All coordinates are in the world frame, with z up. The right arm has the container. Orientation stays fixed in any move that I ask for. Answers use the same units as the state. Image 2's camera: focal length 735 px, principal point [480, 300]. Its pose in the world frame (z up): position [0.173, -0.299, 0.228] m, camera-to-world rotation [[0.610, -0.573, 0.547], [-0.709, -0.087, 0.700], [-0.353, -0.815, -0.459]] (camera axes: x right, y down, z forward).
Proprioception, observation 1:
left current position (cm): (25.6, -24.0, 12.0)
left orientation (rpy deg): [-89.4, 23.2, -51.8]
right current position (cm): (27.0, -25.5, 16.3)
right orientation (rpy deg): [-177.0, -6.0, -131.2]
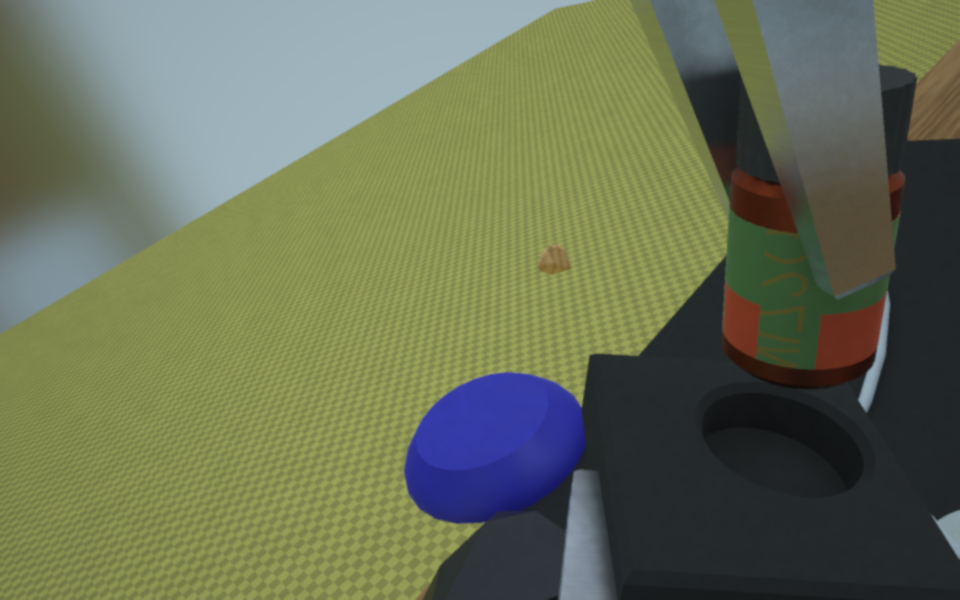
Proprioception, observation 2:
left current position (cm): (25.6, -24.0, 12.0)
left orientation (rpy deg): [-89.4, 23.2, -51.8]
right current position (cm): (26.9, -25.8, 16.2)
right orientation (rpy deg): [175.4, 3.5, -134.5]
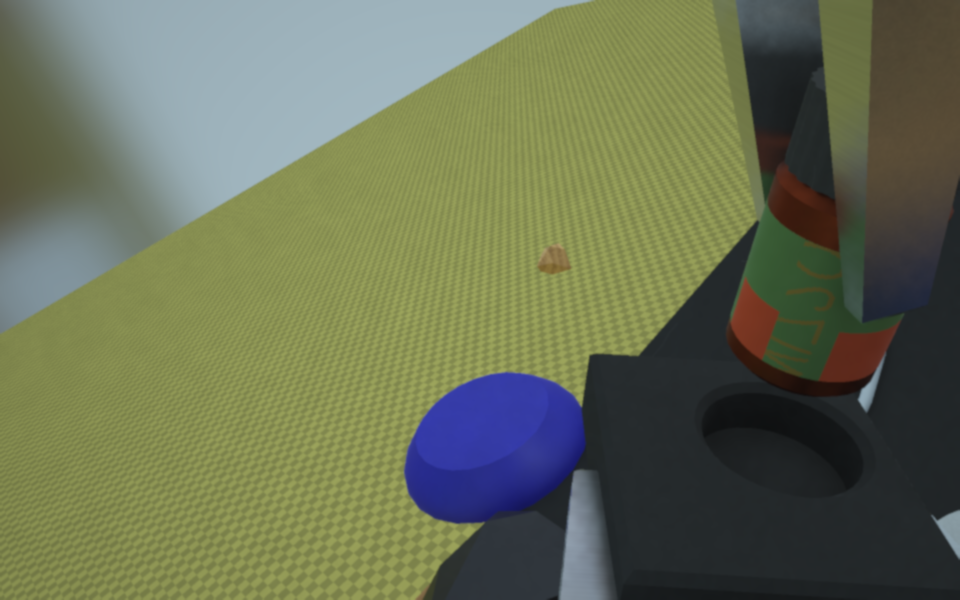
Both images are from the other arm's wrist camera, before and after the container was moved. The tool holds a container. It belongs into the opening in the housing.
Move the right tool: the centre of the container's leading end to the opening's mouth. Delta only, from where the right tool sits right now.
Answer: (-0.2, 0.4, -1.7)

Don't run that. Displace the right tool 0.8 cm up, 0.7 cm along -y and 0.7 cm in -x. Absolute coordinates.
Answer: (26.2, -26.5, 17.0)

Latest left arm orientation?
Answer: [-89.4, 23.2, -51.8]
